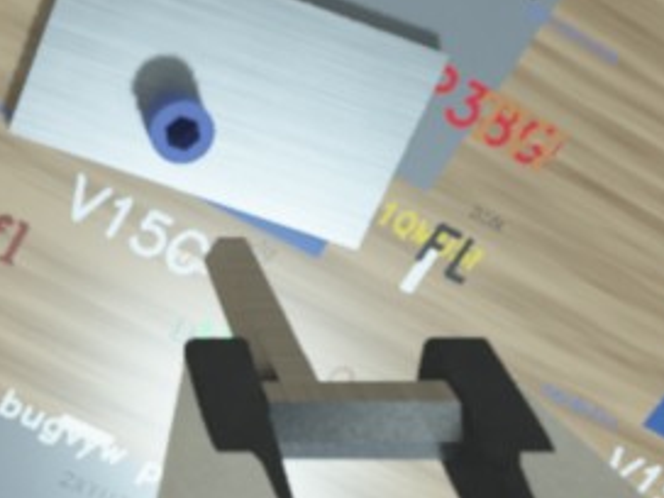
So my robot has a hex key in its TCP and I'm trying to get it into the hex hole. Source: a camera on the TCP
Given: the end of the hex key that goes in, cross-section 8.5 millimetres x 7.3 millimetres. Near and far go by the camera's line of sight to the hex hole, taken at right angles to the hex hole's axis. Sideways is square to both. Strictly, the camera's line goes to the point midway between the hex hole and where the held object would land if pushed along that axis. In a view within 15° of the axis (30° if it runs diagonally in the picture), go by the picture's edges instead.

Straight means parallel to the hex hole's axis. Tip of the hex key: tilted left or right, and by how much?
Right by 2°

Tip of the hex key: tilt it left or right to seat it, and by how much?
Left by 2°

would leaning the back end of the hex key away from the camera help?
yes

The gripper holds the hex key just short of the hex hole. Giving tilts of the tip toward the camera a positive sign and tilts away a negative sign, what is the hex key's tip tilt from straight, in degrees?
-2°

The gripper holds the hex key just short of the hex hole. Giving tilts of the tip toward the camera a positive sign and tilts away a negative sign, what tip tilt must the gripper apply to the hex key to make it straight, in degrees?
+2°

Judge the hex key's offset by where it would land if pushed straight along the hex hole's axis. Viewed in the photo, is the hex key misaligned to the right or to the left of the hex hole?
Left

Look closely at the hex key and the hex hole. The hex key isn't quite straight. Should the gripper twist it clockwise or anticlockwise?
clockwise

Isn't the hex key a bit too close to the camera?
Yes

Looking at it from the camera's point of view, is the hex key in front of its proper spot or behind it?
front

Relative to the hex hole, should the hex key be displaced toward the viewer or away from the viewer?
Away from the viewer
